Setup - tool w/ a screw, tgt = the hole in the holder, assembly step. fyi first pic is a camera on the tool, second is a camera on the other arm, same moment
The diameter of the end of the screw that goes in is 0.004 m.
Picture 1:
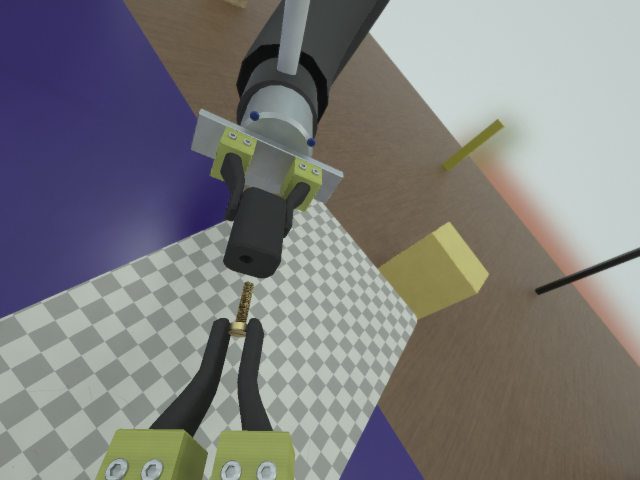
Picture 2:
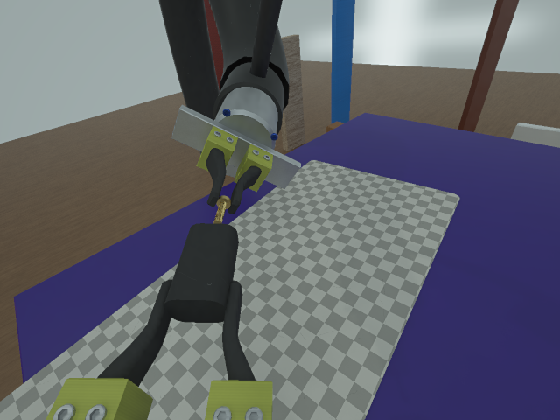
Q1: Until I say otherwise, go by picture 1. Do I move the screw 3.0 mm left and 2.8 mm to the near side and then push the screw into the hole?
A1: No. Tilt the screw's rear end 7.5° to the near side, pivoting on its tip. Then make that move, and push it straight in.
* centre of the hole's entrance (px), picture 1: [245, 260]
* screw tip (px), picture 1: [249, 284]
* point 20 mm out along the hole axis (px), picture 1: [236, 303]
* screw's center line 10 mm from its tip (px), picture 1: [243, 307]
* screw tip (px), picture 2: [217, 223]
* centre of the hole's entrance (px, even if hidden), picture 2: [220, 234]
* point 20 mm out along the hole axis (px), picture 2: [227, 205]
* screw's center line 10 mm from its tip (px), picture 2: [221, 211]
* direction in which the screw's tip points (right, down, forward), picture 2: [-0.01, 0.59, -0.81]
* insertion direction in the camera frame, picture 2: [-0.01, 0.69, -0.72]
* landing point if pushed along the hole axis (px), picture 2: [214, 237]
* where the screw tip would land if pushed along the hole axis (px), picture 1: [252, 266]
